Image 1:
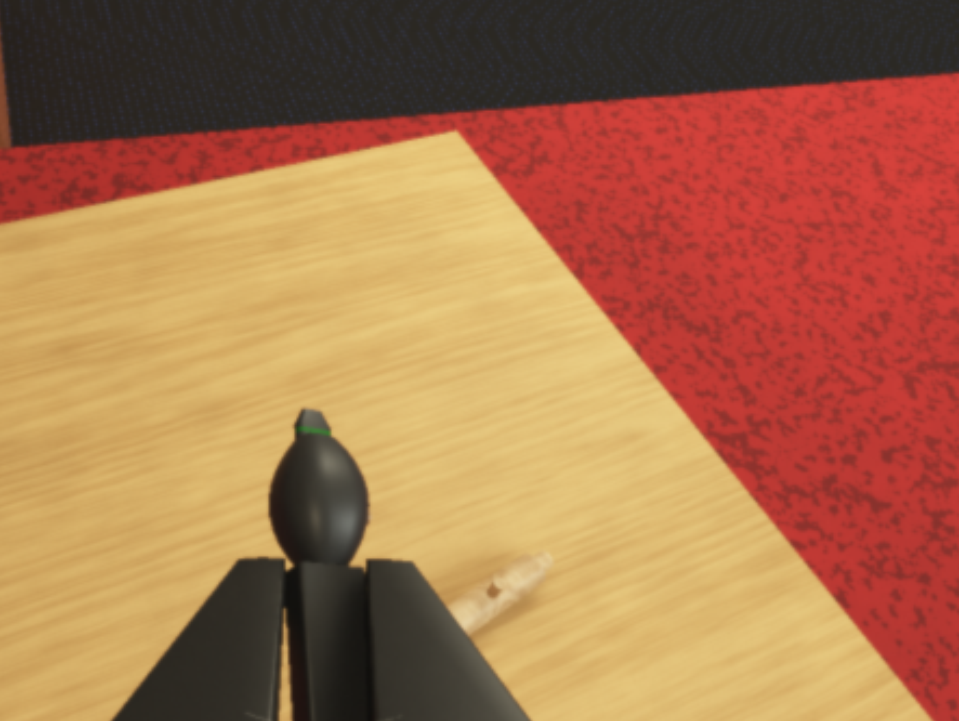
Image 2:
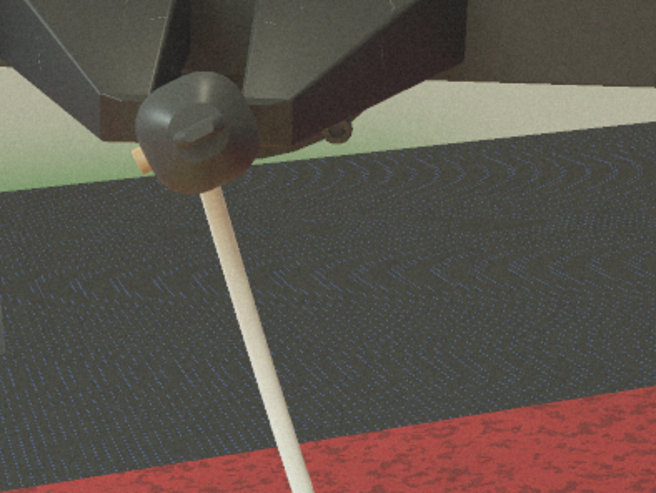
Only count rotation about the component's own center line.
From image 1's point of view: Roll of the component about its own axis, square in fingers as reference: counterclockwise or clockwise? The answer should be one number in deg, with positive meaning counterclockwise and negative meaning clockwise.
-28

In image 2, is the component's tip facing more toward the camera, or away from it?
toward

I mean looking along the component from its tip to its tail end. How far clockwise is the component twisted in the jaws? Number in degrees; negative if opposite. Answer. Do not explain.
-28

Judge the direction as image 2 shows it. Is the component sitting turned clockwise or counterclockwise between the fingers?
counterclockwise
